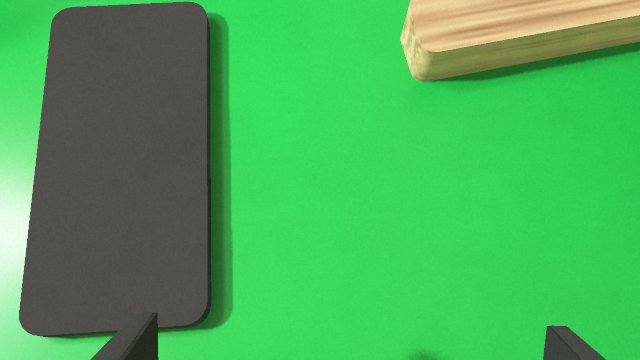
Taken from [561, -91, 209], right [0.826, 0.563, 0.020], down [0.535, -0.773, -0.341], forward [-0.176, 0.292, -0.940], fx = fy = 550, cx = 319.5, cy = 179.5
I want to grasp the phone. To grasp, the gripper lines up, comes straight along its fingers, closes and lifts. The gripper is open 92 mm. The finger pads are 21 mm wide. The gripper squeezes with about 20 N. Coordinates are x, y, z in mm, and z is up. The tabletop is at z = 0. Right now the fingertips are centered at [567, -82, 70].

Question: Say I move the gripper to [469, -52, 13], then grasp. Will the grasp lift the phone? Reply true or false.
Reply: false
